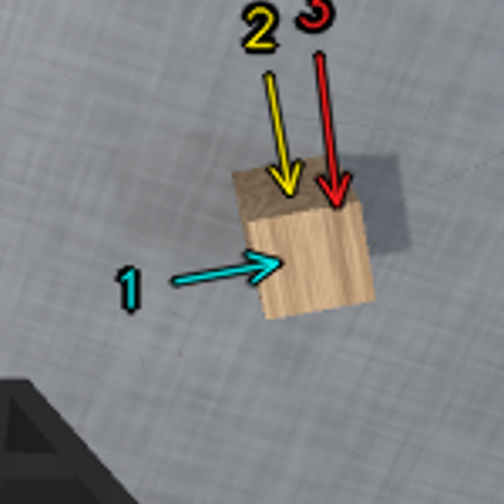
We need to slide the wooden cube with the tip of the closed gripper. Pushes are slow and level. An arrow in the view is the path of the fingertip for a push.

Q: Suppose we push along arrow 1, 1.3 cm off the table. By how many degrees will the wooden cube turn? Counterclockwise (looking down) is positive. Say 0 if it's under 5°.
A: 35
